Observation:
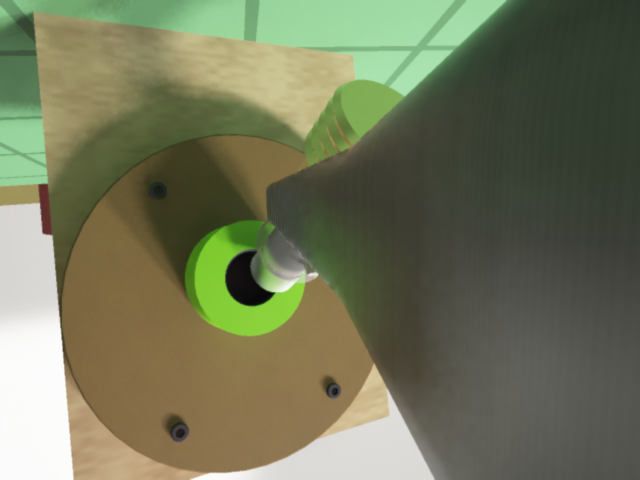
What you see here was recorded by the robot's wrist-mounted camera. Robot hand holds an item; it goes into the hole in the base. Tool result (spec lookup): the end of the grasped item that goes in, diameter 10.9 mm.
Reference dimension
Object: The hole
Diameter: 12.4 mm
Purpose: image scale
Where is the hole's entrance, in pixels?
[253, 277]
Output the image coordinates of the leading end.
[272, 271]
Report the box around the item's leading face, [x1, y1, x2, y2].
[251, 252, 292, 292]
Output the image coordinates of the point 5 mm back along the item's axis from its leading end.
[281, 261]
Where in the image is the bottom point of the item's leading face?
[276, 292]
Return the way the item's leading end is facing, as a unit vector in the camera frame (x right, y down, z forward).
[-0.46, 0.52, 0.71]
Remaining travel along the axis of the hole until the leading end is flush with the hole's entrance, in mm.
3 mm
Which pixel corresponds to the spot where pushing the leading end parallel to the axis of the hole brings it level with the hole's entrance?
[268, 271]
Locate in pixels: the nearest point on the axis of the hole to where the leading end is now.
[256, 277]
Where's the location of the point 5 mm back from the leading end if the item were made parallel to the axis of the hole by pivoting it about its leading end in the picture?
[280, 271]
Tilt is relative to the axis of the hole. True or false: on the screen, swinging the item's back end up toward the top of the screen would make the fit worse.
True
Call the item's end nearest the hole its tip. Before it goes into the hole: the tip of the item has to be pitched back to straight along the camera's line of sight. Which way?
Away from the lens
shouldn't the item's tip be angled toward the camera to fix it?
no
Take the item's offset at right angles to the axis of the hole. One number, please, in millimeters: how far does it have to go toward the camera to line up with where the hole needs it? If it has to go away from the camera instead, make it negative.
+4 mm
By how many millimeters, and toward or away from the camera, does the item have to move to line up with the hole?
4 mm toward the camera.
